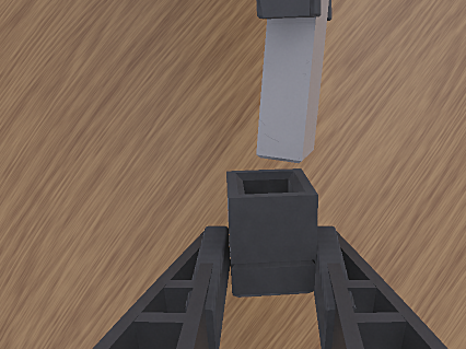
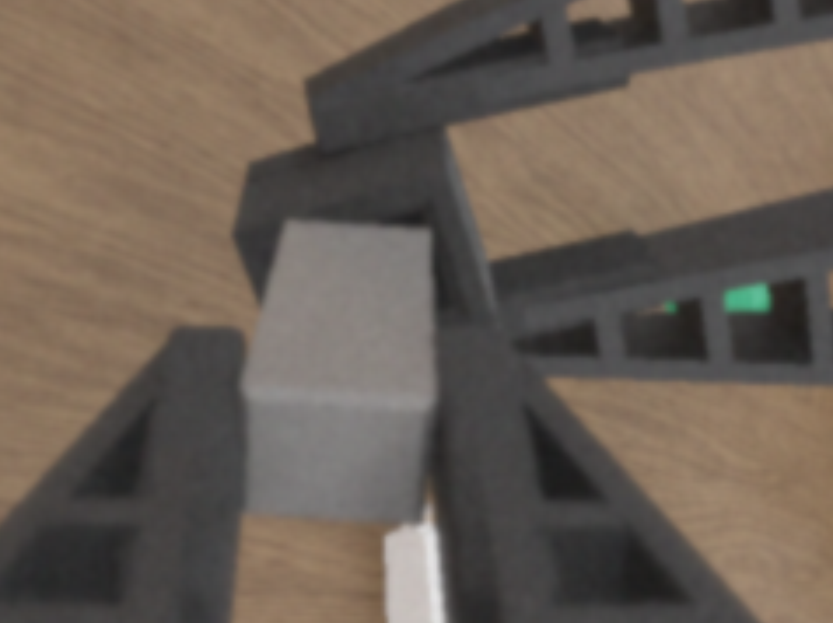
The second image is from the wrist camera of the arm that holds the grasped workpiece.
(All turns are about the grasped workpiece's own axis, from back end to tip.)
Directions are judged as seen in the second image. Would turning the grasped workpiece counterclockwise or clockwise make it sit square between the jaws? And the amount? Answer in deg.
3 degrees counterclockwise

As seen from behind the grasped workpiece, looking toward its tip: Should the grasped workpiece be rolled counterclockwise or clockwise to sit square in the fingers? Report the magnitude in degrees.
3 degrees counterclockwise
